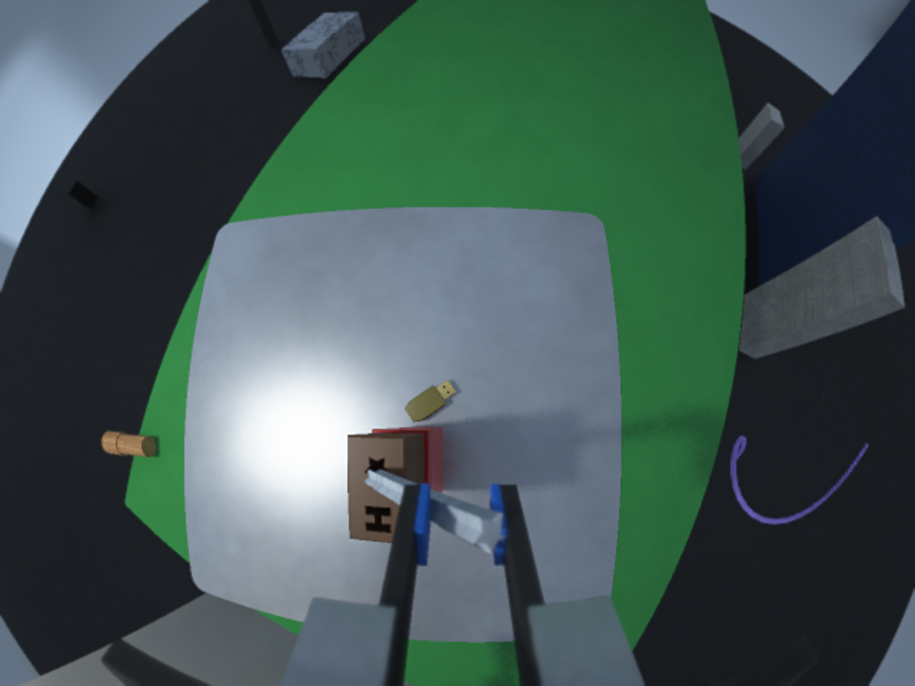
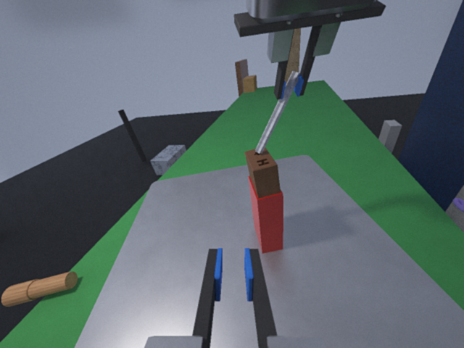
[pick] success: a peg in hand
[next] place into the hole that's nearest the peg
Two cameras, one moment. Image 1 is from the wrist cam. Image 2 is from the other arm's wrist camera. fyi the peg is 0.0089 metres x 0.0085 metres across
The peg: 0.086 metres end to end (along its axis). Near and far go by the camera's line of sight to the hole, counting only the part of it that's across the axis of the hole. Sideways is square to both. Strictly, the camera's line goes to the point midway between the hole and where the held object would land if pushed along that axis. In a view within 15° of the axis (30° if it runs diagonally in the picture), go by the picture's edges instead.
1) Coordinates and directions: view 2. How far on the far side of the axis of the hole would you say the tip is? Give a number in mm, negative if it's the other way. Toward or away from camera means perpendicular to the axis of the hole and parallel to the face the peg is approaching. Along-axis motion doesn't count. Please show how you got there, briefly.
View 2: tip at (258, 151), hole at (257, 153)
View 1: tip at (374, 478), hole at (376, 468)
Let g be the gap along the axis, d the offset away from view 2's camera, and s the offset to the right in view 2
s ≈ 0.8 mm
In view 2 it looks 1.5 mm out along the axis: 0.88 g + 0.48 d = 1.5
In view 1 it looks 3.5 mm across the axis (down is positive): -0.86 d + 0.52 s = 3.5
Solving: g = 3.7 mm, d = -3.6 mm
Answer: -3.6
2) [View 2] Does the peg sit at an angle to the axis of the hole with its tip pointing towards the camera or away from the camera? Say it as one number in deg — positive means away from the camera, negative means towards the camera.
-7
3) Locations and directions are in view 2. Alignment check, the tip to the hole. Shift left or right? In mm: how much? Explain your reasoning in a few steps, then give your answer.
Tip at (258, 151), hole at (257, 153)
Gap along the axis ≈ 3.7 mm
Pushed straight in, it lands at (258, 154)
Its miss has a component of 0.7 px right
Scale that way ≈ 0.85 px/mm
Offset = 0.7 / 0.85 = 0.8 mm
Answer: Left, 0.8 mm
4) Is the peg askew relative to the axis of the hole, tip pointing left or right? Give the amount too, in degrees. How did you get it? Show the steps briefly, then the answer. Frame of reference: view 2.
Tip at (258, 151)
50 mm back along its center line: (278, 110)
If it were straight, that would be at (250, 108)
The difference has a component of 27.7 px right
At about 1.0 px/mm, that's 27.7 / 1.0 = 27.7 mm
Its back end leans asin(27.7 / 50) = 34° that way, so its tip points left
Answer: Left, 34°
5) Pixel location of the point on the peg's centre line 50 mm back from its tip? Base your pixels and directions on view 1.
(421, 502)
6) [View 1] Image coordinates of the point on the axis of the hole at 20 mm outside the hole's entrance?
(359, 474)
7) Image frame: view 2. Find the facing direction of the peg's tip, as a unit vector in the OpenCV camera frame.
[-0.35, 0.82, 0.46]
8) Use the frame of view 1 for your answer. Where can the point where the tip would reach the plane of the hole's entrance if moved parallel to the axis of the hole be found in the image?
(377, 477)
